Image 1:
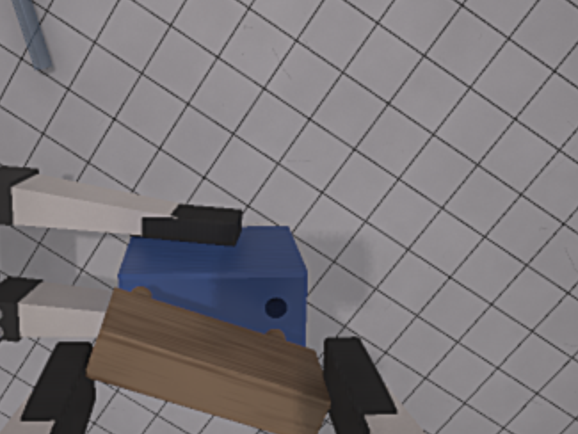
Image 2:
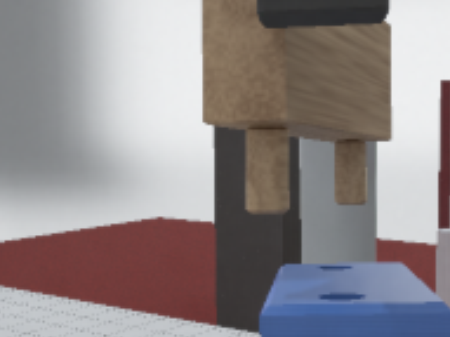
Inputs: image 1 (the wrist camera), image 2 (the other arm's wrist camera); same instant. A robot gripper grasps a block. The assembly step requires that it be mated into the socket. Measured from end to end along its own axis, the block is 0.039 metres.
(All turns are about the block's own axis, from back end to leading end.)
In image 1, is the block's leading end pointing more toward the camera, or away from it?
Away
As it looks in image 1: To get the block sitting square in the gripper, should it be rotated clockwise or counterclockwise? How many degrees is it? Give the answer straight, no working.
20° counterclockwise
